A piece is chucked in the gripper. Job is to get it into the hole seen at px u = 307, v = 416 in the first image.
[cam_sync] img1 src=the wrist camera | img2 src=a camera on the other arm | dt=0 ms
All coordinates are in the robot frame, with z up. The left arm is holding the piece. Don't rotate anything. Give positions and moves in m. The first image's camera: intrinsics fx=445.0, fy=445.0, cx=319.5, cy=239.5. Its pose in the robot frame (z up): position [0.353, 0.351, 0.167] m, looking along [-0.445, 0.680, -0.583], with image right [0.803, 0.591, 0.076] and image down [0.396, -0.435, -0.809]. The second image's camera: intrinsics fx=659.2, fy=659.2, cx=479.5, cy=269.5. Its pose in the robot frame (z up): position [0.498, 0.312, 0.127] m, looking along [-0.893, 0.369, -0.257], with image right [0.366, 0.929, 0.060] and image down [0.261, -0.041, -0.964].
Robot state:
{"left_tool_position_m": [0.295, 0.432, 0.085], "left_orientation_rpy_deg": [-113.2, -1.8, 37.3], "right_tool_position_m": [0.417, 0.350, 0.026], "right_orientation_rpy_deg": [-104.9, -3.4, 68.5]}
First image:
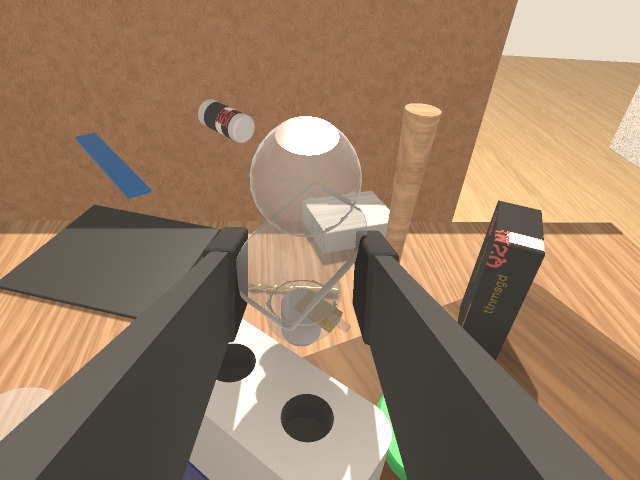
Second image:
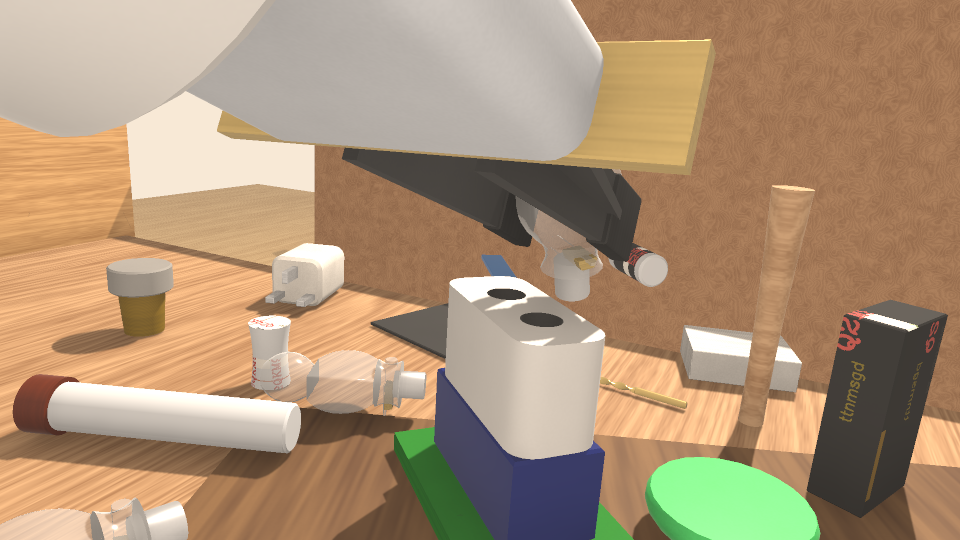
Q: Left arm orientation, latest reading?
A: [-113.2, -1.8, 37.3]

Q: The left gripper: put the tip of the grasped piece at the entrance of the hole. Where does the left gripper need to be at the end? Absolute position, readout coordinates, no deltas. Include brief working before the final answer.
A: Now at [0.295, 0.432, 0.085]
Move by [0.020, -0.023, -0.002]
x: 0.295 + 0.020 = 0.315
y: 0.432 - 0.023 = 0.409
z: 0.085 - 0.002 = 0.083
Answer: [0.315, 0.409, 0.083]

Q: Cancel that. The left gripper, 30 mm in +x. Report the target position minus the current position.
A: [0.030, 0.000, 0.000]
